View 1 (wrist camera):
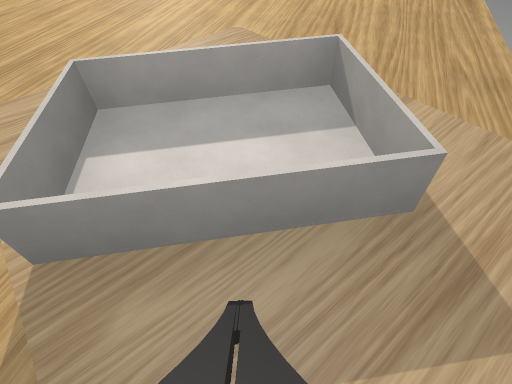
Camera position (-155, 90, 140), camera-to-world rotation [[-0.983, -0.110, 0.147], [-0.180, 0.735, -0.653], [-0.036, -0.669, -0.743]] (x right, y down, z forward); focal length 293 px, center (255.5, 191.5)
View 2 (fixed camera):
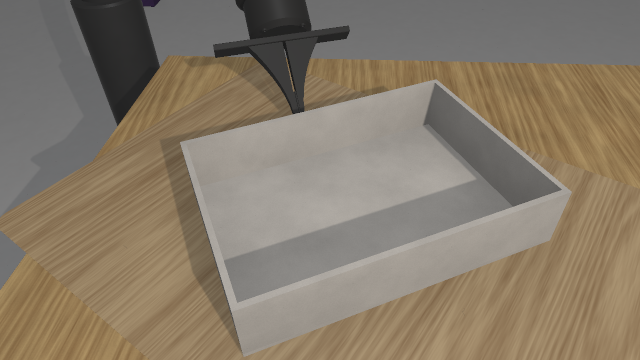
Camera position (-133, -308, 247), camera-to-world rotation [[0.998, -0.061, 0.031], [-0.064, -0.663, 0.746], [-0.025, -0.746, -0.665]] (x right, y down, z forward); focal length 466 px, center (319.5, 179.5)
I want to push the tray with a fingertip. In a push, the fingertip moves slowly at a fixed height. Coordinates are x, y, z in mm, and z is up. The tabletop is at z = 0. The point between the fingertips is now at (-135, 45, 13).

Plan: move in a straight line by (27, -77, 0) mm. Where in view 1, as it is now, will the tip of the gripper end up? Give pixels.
(224, 176)

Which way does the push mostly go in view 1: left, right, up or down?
up

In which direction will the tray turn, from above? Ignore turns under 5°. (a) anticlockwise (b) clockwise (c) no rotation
c
